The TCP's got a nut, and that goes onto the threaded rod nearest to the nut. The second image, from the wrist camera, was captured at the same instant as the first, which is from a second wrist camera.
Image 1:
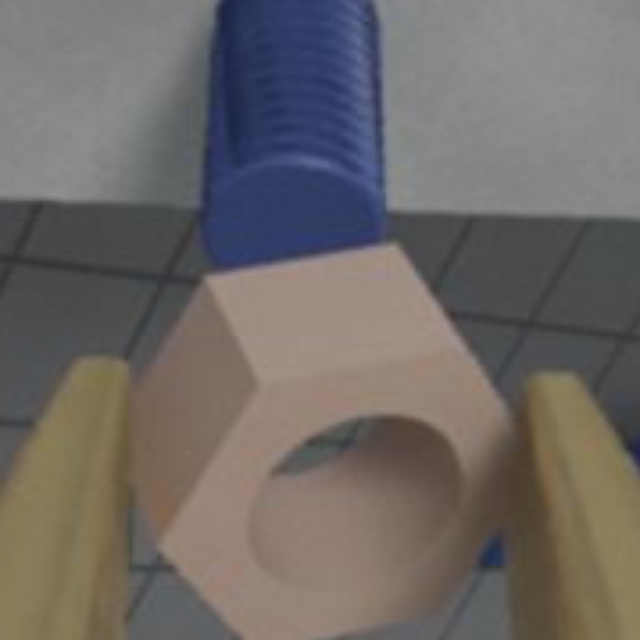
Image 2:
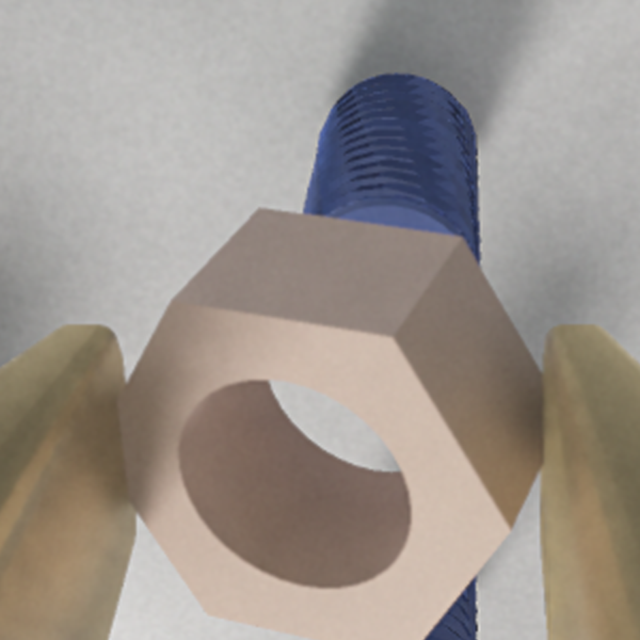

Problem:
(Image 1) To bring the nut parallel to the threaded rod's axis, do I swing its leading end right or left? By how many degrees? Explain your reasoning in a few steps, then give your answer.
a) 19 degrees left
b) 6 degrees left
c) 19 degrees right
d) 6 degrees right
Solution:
Leading end at x=296, y=393
10 mm back along its center line: x=355, y=503
If it were straight, that would be at x=295, y=519
The difference has a component of 59.7 px right
At about 18.48 px/mm, that's 59.7 / 18.48 = 3.2 mm
Its back end leans asin(3.2 / 10) = 19° that way, so its leading end points left
So: c
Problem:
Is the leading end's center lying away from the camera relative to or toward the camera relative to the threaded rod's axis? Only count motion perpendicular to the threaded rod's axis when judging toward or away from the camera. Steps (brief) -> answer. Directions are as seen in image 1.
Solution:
Image 1: leading end at x=296, y=393, threaded rod at x=293, y=234
Image 2: leading end at x=368, y=376, threaded rod at x=386, y=286
Let g be the gap along the axis, d the offset away from image 1's camera, and s the offset to the right in image 1
s ≈ 0.4 mm
In image 1 it looks 9.2 mm out along the axis: 0.62 g + 0.78 d = 9.2
In image 2 it looks 4.9 mm out along the axis: 0.44 g - 0.89 d + 0.11 s = 4.9
Solving: g = 13.4 mm, d = 1.2 mm
So: away
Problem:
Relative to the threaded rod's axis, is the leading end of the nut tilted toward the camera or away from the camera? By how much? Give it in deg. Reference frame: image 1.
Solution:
away, 4 degrees
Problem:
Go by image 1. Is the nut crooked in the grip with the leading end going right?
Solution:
no
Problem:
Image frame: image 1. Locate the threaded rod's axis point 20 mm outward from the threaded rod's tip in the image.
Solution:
x=289, y=460
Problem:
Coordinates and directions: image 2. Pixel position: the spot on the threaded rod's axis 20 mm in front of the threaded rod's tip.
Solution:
x=371, y=459
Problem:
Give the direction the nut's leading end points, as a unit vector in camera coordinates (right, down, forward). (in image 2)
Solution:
[0.32, -0.46, 0.83]
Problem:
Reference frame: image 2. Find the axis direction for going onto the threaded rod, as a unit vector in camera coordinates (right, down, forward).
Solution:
[0.00, -0.41, 0.91]
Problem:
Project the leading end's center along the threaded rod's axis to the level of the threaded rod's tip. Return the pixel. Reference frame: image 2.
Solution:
x=379, y=271
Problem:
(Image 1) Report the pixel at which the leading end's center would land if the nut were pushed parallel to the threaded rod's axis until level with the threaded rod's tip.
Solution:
x=299, y=247
